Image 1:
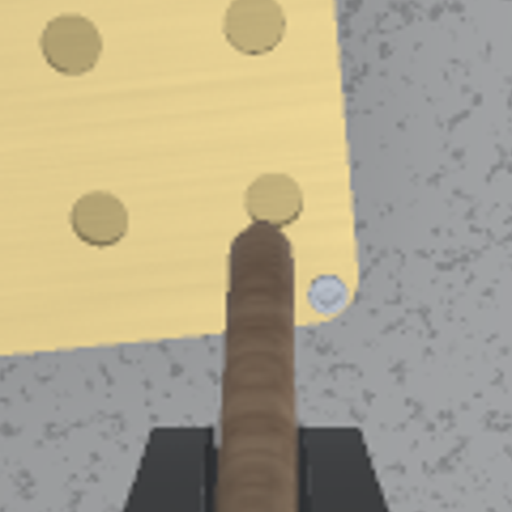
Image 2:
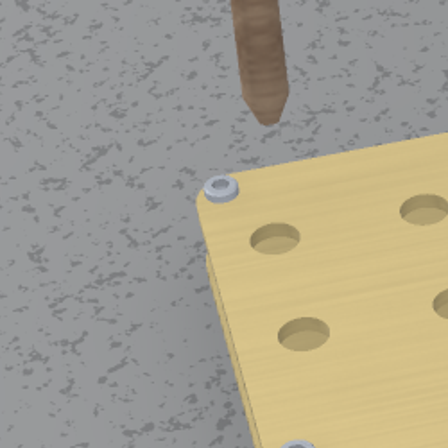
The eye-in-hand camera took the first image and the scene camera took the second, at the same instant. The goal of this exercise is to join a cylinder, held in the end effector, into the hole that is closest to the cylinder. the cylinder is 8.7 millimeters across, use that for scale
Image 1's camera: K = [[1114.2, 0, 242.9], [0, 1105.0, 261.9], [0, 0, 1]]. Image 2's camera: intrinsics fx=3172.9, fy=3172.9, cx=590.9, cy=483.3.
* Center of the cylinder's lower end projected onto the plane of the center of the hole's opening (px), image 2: [287, 249]
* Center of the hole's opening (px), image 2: [275, 238]
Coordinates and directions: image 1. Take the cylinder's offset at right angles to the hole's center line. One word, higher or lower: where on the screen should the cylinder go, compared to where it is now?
lower
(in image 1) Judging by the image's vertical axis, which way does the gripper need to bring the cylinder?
Down
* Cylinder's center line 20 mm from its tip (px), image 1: [259, 324]
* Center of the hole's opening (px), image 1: [273, 200]
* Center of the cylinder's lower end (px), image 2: [269, 122]
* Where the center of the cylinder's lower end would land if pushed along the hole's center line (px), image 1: [261, 178]
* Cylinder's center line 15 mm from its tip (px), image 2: [259, 43]
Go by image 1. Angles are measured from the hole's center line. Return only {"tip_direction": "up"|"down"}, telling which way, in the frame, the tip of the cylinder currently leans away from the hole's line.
{"tip_direction": "up"}
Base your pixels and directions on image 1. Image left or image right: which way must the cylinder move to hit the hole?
Image right
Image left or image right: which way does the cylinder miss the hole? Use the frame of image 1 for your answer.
Image left
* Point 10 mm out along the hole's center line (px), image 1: [274, 216]
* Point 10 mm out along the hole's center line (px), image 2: [269, 197]
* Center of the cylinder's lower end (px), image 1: [261, 229]
